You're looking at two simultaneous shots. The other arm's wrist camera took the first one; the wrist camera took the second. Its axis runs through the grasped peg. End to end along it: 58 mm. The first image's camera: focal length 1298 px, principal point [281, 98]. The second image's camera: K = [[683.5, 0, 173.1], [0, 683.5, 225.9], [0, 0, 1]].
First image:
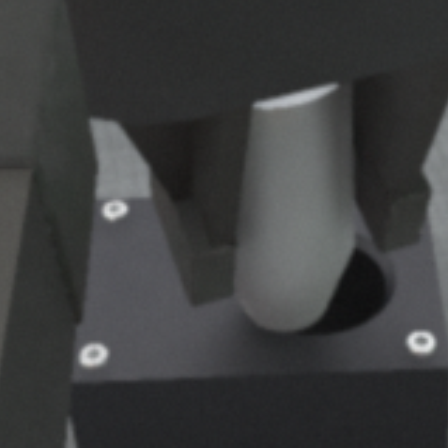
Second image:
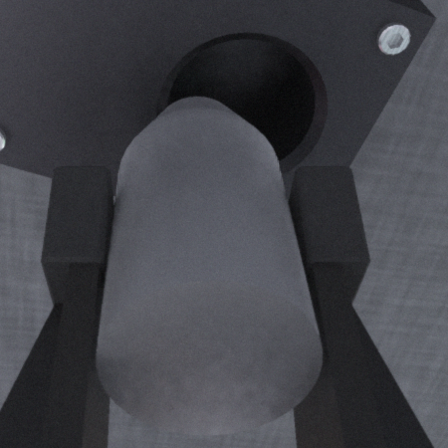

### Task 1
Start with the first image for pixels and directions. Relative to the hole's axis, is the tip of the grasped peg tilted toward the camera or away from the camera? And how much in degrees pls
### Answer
0.0°
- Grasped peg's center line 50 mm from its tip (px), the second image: [206, 318]
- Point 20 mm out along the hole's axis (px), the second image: [251, 171]

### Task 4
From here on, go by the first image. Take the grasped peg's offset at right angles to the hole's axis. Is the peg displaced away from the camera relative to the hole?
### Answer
No

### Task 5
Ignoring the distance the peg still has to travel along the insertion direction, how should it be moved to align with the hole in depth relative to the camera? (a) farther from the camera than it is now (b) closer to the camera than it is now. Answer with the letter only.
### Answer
a
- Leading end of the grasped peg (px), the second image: [196, 135]
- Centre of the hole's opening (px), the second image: [241, 115]
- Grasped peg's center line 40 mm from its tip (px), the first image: [276, 143]
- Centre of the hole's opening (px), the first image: [317, 278]
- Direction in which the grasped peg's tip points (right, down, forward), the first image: [0.04, 0.81, 0.58]
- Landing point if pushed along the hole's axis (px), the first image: [285, 302]

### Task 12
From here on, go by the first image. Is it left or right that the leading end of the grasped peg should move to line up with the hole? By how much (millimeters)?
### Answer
Right, 6.8 mm

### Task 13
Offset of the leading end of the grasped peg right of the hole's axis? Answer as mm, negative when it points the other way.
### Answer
-6.8
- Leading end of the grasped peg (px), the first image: [285, 301]
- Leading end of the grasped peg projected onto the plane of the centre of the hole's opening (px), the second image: [196, 134]
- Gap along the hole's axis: 0.4 mm
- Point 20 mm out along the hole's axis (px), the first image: [314, 203]

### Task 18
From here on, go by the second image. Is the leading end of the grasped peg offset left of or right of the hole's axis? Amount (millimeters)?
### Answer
Left, 9.0 mm
